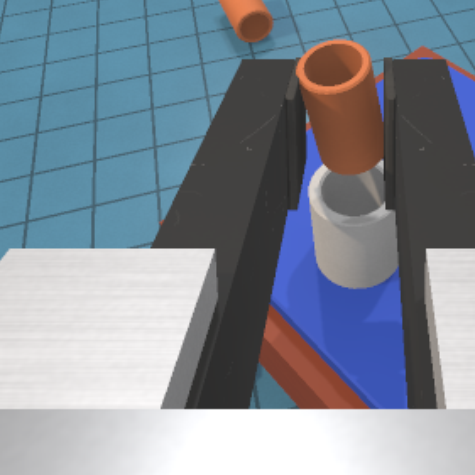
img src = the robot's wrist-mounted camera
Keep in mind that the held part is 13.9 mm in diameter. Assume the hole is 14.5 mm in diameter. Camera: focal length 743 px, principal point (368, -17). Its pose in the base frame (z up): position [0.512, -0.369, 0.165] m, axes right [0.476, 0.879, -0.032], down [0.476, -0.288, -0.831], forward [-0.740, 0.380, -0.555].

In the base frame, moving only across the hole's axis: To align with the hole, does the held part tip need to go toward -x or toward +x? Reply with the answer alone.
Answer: -x
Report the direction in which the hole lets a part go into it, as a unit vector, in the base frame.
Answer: [0.00, 0.00, -1.00]
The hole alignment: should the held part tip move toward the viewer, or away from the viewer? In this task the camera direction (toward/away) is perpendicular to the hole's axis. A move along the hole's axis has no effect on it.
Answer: Away
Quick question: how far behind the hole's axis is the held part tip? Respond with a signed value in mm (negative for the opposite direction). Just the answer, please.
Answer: -1
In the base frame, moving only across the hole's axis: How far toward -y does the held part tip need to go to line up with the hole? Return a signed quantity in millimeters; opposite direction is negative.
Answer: 0
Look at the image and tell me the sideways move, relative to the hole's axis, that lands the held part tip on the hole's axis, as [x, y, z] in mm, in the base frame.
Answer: [-1.3, 0.5, 0.0]
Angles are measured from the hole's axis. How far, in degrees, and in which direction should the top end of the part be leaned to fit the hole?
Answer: 7° to the right
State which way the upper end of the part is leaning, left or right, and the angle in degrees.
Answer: Left, 7 degrees
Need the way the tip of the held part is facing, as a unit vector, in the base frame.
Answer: [-0.02, 0.14, -0.99]
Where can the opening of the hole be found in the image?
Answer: (354, 186)
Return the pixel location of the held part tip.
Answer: (353, 146)
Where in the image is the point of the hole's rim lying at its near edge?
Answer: (356, 214)
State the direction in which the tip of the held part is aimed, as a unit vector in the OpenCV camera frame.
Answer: [0.14, 0.78, 0.61]
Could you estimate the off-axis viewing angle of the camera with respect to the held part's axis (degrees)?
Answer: 40°
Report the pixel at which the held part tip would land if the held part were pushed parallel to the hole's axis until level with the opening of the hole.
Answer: (355, 191)
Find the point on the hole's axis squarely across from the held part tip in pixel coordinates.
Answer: (352, 141)
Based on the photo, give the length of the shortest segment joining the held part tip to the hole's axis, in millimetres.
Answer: 1 mm
